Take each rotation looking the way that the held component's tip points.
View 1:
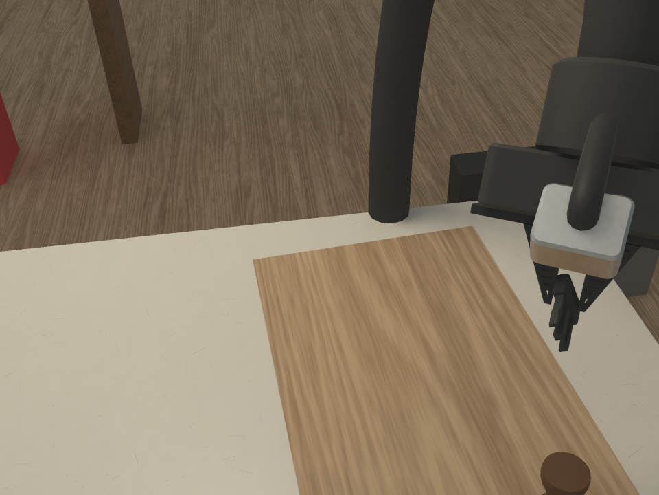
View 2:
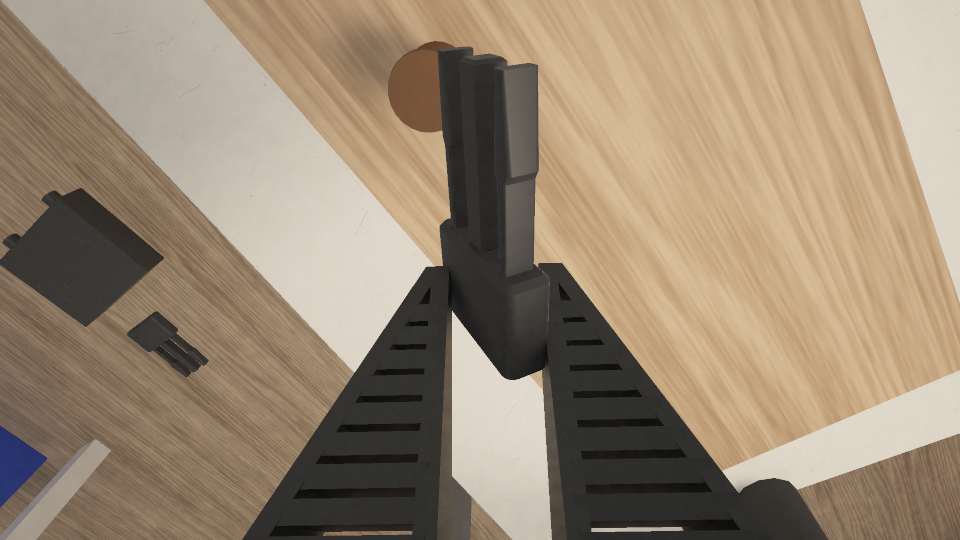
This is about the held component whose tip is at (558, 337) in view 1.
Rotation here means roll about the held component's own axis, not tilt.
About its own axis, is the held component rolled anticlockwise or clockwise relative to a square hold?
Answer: Clockwise

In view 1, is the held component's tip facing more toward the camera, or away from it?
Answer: Toward

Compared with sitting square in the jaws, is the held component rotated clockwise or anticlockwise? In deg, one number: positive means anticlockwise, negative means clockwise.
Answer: -27
